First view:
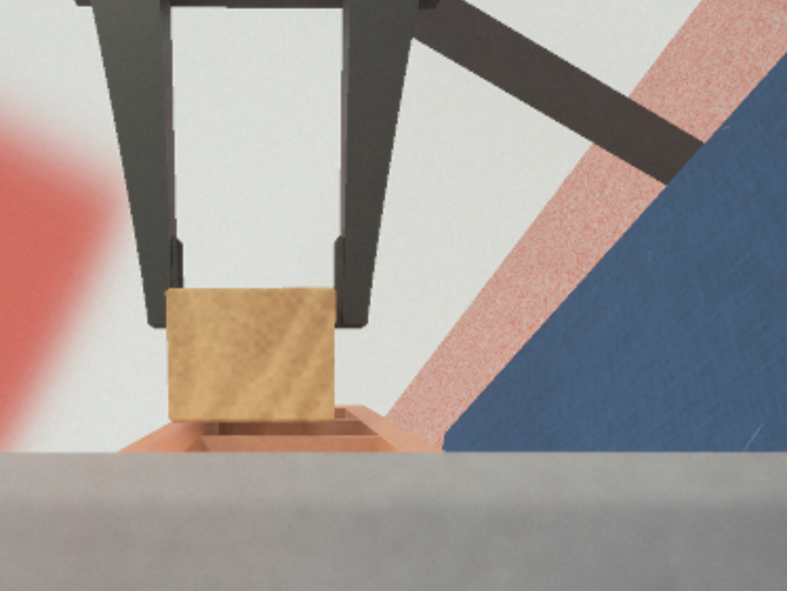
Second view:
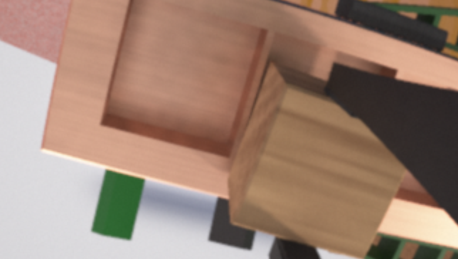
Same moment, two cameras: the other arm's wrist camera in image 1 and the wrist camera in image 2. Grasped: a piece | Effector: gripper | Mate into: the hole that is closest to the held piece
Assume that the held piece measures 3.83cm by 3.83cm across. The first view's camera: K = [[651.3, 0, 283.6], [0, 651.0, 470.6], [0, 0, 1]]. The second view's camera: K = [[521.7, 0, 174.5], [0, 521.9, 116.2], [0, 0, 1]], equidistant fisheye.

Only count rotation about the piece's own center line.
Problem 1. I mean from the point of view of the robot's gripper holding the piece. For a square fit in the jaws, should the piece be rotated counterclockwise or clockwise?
counterclockwise
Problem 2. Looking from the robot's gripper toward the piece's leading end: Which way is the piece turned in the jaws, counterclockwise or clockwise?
clockwise
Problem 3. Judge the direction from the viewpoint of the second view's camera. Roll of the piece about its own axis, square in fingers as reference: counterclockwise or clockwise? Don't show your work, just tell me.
clockwise
